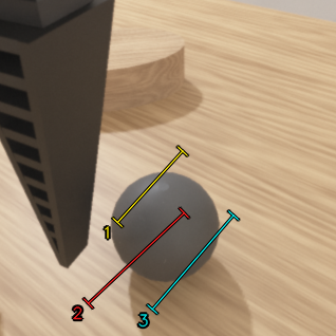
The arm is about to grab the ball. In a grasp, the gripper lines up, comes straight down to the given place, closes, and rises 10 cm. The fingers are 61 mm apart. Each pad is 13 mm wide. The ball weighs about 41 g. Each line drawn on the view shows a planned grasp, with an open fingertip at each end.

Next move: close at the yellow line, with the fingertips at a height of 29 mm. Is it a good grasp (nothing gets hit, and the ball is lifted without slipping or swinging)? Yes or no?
No
